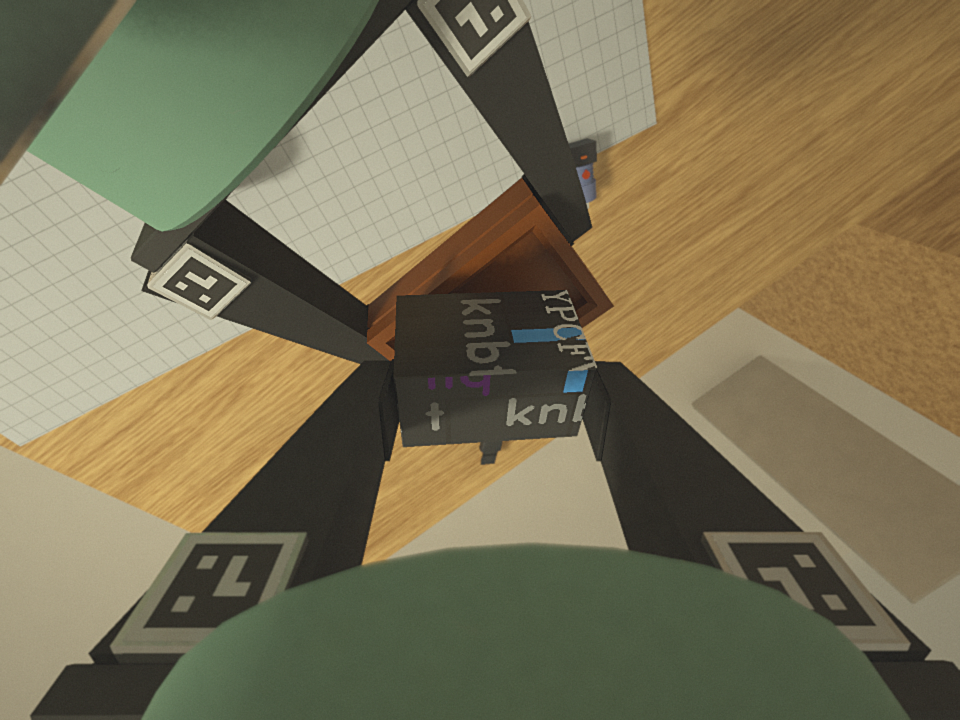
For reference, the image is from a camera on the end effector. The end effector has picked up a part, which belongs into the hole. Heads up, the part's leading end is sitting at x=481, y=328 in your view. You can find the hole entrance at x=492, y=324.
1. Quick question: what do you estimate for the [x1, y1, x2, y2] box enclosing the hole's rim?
[394, 234, 589, 396]

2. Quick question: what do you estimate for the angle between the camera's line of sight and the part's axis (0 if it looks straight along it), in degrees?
41

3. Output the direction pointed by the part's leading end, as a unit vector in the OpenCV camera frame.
[-0.10, -0.69, 0.71]

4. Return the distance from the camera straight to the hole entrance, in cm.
15.2 cm

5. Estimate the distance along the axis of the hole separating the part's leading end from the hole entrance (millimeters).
5.1

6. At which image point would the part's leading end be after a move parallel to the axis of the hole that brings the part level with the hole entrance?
x=478, y=319

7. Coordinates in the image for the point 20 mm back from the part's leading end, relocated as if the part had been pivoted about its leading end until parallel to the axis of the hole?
x=492, y=370

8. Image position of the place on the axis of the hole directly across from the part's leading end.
x=495, y=333

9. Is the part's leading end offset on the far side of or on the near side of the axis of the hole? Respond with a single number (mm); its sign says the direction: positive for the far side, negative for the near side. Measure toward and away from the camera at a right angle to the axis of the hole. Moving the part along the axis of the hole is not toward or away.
-3.4

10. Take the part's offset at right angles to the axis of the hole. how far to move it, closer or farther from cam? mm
farther, 3.4 mm

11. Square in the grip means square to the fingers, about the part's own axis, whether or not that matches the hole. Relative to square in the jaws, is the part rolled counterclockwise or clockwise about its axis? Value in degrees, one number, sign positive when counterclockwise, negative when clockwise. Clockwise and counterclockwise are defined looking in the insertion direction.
-1

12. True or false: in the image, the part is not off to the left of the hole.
False

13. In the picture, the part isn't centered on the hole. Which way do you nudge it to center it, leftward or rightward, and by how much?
Rightward, 3.8 mm

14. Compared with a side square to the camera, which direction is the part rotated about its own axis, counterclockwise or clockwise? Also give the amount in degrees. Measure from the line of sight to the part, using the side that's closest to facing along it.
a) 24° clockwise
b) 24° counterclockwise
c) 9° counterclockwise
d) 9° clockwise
d

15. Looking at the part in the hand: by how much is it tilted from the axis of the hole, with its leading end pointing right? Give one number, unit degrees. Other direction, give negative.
4

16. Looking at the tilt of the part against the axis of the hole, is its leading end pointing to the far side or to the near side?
Near side

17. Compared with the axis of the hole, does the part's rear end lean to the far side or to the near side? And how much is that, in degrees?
4° to the far side

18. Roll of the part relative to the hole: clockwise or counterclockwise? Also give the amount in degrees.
39° clockwise

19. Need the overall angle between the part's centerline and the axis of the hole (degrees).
6
